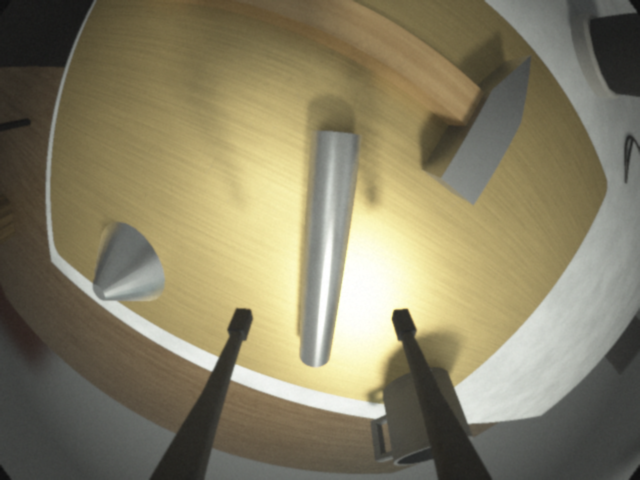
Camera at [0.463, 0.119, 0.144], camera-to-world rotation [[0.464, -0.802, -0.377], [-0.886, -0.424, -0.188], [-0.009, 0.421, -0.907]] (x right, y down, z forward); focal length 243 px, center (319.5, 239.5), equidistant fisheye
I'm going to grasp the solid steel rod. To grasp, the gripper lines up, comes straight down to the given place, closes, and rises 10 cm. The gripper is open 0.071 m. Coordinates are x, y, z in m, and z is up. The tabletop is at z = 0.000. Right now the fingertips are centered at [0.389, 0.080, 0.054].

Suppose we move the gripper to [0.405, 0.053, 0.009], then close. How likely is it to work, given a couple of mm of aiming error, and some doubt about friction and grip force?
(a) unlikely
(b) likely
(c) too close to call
a

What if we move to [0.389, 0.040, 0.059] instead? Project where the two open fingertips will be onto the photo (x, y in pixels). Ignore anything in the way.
[322, 347] and [445, 338]

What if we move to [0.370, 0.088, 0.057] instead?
[228, 333] and [360, 337]

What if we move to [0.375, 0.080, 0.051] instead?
[246, 326] and [374, 327]

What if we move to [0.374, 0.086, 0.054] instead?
[235, 327] and [366, 330]
